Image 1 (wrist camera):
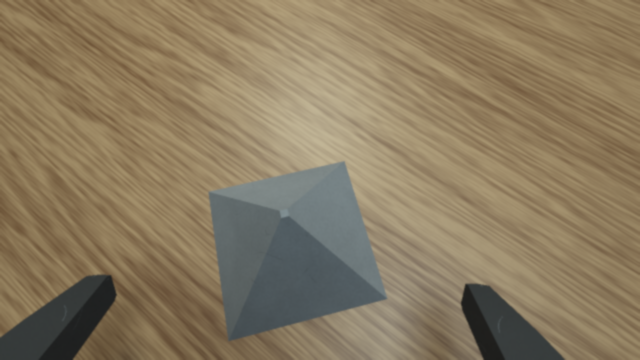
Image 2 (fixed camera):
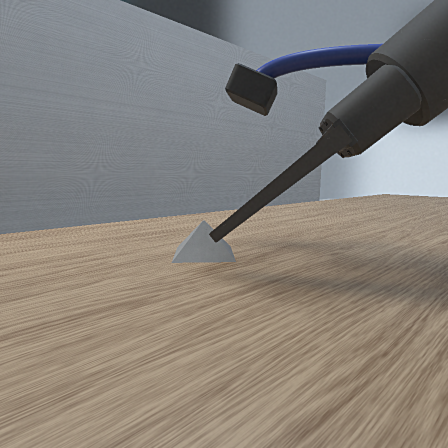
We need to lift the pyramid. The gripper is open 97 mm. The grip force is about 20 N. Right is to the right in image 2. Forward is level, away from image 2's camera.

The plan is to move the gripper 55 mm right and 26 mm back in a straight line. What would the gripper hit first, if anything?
Nothing
